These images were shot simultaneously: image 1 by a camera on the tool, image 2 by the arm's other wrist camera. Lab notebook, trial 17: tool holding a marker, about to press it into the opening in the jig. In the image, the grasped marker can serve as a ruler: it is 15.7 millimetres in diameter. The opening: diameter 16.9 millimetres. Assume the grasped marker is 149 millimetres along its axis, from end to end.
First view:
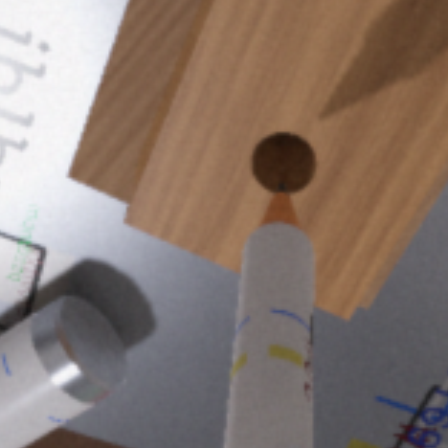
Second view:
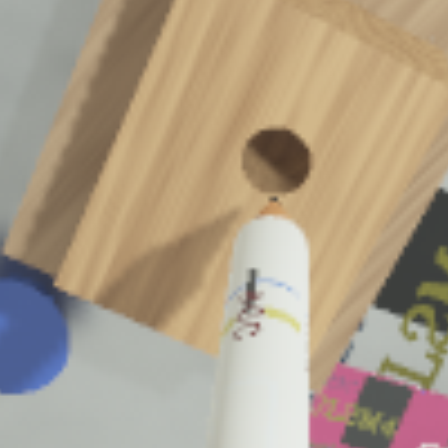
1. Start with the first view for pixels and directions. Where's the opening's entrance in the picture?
(283, 164)

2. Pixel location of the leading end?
(282, 185)

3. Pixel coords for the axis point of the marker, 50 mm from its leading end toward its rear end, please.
(276, 301)

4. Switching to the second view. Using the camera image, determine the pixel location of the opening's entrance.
(276, 161)

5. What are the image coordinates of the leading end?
(274, 199)

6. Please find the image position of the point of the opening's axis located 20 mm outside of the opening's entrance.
(274, 189)

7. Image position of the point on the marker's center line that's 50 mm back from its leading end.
(268, 287)

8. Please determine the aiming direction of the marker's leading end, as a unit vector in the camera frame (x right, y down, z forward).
[0.00, -0.52, 0.86]

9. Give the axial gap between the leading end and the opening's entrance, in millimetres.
17.6 mm

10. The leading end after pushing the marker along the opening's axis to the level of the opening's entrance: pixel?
(276, 174)

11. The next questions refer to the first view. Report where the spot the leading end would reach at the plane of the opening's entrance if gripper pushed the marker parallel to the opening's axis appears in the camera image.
(283, 152)

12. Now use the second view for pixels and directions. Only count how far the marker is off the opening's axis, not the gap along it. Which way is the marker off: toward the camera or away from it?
Away from the camera, 3.2 mm.

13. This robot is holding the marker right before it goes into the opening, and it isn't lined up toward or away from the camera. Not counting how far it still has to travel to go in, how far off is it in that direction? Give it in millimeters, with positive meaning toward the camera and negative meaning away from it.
-3.2 mm

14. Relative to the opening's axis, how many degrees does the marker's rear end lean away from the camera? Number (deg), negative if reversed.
0

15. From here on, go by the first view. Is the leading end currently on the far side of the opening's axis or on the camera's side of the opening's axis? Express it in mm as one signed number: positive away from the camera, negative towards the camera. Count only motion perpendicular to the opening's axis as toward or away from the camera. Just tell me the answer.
-3.2
